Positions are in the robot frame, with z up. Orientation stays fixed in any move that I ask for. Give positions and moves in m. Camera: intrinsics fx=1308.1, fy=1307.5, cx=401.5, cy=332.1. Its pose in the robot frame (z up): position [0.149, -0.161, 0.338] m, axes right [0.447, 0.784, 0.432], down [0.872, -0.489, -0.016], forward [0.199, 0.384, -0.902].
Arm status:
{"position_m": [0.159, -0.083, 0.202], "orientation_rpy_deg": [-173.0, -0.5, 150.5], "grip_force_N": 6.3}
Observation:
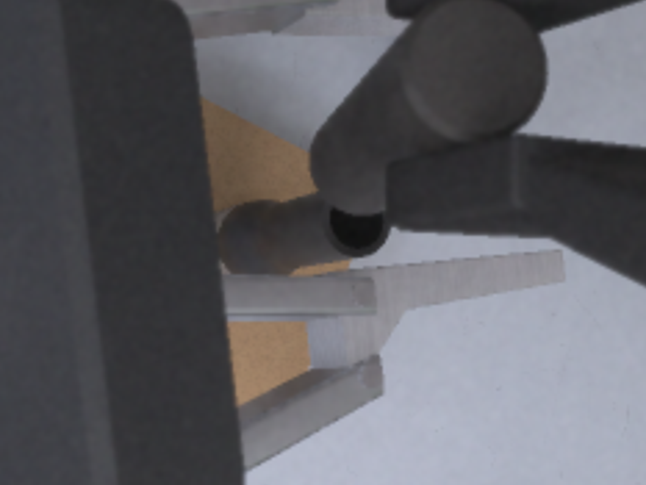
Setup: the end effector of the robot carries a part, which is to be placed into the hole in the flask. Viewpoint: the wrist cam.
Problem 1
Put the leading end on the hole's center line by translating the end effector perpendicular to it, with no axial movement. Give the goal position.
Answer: [0.168, -0.072, 0.202]
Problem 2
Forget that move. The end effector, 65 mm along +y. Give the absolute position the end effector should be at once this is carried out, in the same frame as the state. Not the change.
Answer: [0.159, -0.018, 0.202]
